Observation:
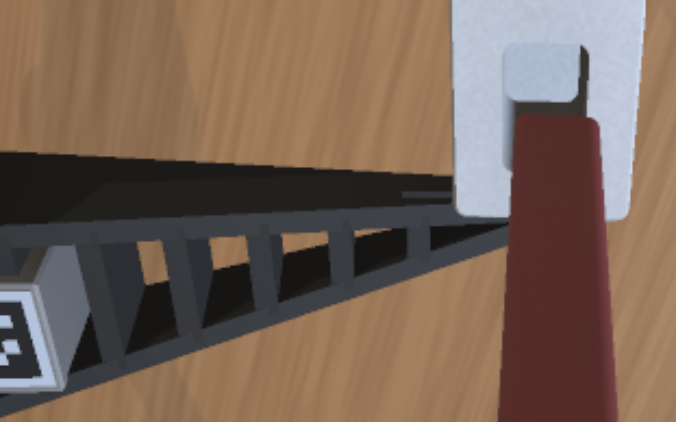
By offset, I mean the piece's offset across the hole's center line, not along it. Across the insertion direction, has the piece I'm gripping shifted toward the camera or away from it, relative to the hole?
It has shifted away from the camera.

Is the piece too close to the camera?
No.

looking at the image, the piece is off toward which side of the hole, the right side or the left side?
the right side

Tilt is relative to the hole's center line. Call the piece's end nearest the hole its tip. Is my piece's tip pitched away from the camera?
No.
